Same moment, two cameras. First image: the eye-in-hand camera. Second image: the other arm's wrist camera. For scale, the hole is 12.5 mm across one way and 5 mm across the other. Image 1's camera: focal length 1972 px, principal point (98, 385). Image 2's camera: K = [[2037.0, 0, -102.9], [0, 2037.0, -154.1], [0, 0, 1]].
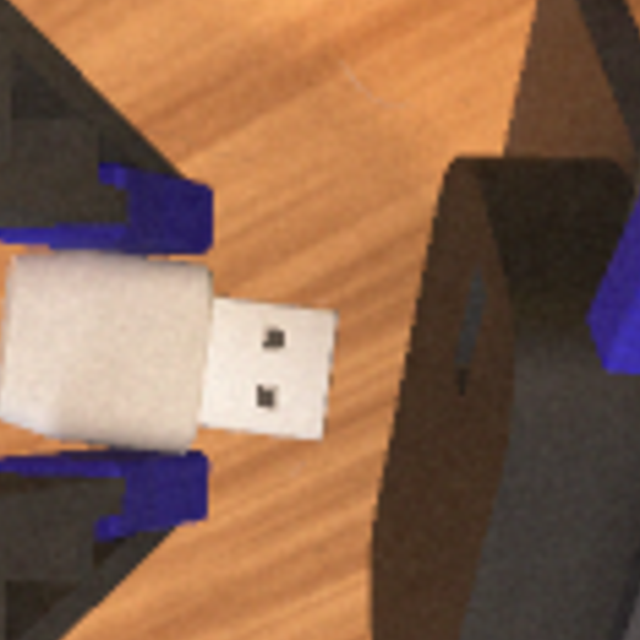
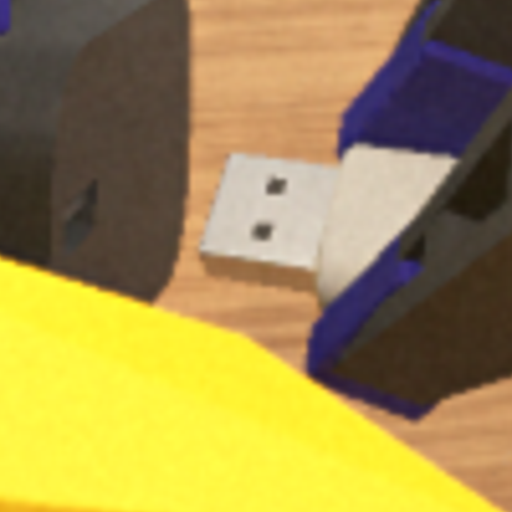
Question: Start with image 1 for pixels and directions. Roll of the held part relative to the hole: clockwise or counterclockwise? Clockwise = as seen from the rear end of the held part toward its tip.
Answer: Counterclockwise

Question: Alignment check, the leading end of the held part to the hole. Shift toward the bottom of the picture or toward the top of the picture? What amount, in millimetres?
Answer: Up, 4.2 mm

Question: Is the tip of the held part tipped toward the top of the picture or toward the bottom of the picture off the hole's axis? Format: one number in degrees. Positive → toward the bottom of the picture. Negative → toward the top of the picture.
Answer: 6

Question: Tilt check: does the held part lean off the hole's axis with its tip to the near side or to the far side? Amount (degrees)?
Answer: Far side, 5°

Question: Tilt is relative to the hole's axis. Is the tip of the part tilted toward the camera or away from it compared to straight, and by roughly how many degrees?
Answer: Away from the camera, 5°

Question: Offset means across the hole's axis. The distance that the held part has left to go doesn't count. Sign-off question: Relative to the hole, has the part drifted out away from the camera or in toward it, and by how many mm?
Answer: Out away from the camera, 3.2 mm
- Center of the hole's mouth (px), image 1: (469, 331)
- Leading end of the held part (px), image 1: (325, 375)
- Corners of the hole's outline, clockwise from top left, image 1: (476, 260), (486, 296), (462, 401), (453, 364)
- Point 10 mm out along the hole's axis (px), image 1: (359, 330)
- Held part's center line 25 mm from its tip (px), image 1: (55, 342)
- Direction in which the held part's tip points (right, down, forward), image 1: [0.98, 0.12, 0.14]
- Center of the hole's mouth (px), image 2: (80, 217)
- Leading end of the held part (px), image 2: (217, 213)
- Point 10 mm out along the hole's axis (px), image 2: (181, 228)
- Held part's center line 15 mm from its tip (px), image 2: (368, 236)
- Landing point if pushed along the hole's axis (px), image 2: (93, 201)
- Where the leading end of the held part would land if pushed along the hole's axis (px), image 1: (460, 377)
